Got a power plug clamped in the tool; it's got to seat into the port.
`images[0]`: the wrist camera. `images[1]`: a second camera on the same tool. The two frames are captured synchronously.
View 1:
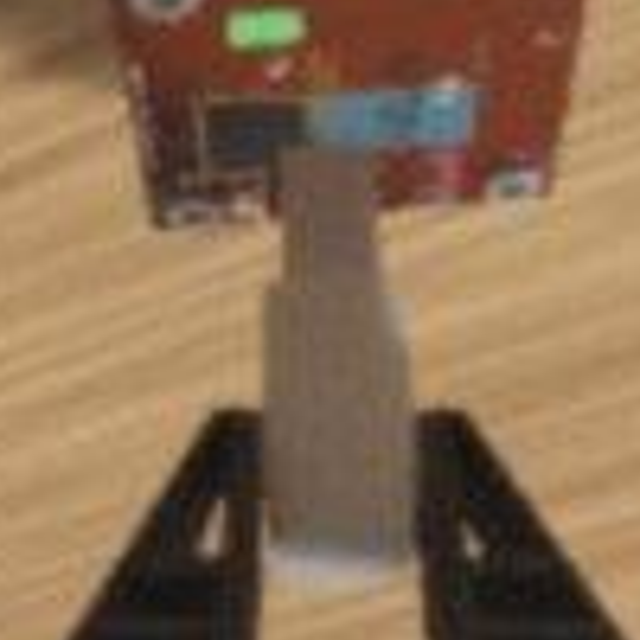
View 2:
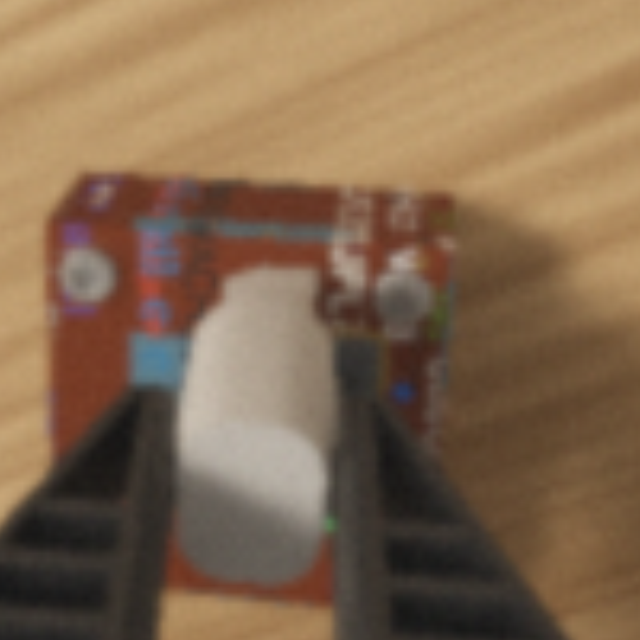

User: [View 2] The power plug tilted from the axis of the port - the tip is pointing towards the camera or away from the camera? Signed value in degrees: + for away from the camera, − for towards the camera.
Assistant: 1.2
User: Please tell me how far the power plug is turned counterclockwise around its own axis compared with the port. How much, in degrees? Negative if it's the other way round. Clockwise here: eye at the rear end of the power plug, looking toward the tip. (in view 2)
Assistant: -1.2
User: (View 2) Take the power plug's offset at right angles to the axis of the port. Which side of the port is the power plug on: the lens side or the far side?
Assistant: the lens side
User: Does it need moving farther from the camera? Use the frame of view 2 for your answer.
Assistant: Yes.
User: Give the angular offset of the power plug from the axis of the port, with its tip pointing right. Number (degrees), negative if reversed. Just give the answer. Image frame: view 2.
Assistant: -3.5
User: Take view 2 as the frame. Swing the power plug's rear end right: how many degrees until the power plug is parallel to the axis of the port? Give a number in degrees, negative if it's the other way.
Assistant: -3.5
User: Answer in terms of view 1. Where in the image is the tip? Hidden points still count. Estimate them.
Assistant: (326, 177)
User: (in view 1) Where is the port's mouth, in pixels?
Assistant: (255, 134)
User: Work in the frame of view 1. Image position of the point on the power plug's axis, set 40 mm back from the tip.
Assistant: (343, 550)
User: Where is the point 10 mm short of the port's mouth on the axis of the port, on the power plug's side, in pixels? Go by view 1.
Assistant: (262, 215)
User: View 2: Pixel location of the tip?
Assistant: (268, 316)
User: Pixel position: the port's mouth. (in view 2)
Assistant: (331, 385)
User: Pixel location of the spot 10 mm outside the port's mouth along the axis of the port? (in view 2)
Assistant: (326, 427)
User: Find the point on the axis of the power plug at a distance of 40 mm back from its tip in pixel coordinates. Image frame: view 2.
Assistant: (249, 501)
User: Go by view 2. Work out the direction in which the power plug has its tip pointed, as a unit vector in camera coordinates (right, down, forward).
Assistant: [0.11, -0.30, 0.95]
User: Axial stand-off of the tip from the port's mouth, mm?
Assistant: 1 mm
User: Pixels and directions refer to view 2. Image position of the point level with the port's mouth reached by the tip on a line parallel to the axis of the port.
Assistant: (269, 314)
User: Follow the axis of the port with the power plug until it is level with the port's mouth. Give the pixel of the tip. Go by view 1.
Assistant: (326, 173)
